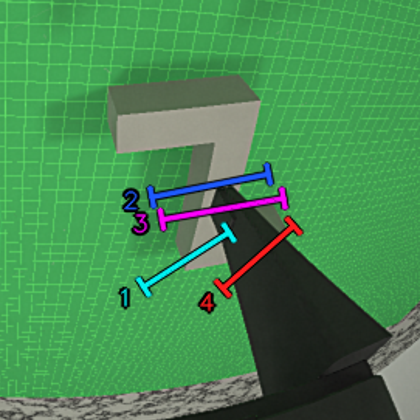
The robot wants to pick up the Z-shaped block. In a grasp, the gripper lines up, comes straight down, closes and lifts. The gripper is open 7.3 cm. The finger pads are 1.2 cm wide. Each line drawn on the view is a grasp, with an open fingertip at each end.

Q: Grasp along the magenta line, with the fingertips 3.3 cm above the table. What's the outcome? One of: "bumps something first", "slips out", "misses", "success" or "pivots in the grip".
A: misses
